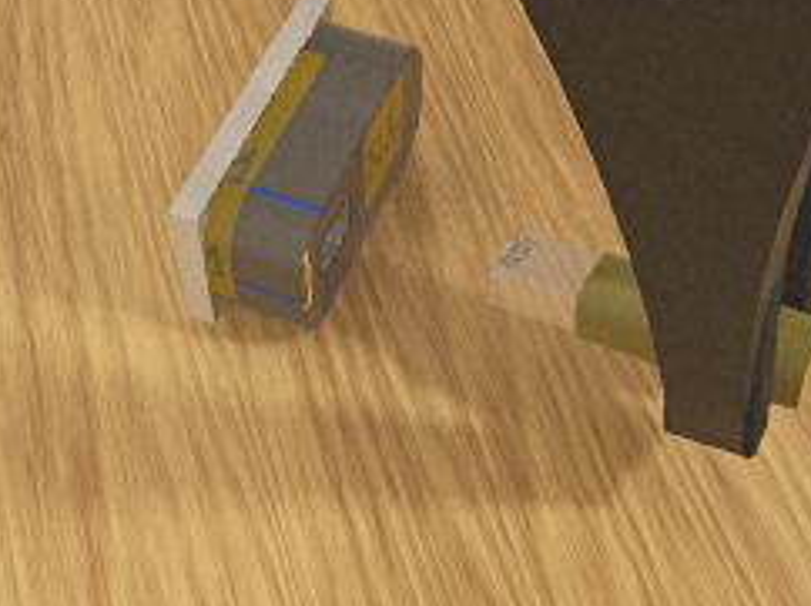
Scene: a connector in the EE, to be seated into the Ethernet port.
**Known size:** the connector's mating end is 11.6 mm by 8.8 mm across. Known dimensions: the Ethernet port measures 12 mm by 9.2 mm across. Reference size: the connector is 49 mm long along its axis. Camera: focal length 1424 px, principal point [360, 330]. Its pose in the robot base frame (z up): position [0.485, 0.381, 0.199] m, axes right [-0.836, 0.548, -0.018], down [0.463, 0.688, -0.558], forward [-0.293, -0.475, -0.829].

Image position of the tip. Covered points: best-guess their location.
[504, 264]

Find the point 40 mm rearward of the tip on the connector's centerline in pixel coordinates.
[751, 346]

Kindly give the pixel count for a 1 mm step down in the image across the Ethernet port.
6.2

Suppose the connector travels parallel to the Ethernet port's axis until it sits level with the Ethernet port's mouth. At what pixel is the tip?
[341, 213]

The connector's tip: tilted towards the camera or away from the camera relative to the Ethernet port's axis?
away

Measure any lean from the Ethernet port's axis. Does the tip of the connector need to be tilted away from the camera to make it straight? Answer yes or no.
no

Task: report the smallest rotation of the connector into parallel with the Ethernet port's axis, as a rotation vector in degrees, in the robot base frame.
[-7, -5, 7]

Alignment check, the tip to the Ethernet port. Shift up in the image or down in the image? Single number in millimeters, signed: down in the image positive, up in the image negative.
3.9

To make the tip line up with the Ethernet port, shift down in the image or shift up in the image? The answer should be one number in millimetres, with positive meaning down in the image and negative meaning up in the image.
3.9

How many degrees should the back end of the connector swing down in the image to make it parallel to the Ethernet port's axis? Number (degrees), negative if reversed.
-1

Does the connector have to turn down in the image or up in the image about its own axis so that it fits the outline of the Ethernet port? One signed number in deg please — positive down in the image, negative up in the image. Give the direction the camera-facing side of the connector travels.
11

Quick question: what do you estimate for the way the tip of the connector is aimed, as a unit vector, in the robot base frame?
[0.45, -0.88, -0.15]

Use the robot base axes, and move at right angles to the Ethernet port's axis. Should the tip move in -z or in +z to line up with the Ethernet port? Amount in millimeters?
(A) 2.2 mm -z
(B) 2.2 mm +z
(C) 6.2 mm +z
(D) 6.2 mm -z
A

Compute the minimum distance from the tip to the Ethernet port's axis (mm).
3.9 mm
